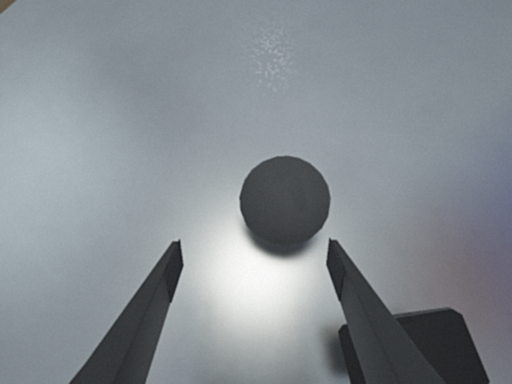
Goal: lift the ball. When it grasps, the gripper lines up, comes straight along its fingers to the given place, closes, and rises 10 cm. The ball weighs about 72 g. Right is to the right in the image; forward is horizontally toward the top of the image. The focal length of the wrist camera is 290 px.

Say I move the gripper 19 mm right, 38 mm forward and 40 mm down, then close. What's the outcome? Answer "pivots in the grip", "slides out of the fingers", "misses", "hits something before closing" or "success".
success

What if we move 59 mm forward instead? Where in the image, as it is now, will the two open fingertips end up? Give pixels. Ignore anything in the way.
(193, 147) and (316, 146)

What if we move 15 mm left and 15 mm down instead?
(159, 259) and (291, 257)

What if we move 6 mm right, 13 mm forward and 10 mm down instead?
(200, 231) and (332, 230)

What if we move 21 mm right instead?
(226, 253) and (371, 252)

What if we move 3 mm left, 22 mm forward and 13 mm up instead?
(174, 199) and (322, 198)

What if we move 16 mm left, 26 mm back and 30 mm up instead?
(107, 306) and (306, 304)

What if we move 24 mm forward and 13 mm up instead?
(181, 195) and (327, 194)

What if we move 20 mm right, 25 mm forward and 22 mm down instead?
(229, 218) and (348, 217)
